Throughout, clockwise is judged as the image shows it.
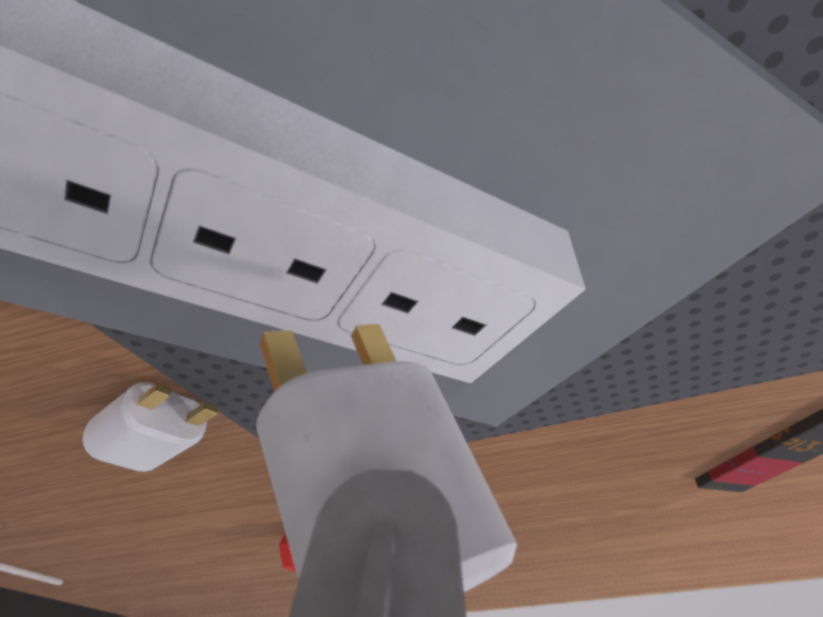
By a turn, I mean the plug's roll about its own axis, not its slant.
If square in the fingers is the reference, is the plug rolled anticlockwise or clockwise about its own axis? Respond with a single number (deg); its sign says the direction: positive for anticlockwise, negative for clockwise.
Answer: -27

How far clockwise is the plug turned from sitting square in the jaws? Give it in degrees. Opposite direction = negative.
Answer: 27
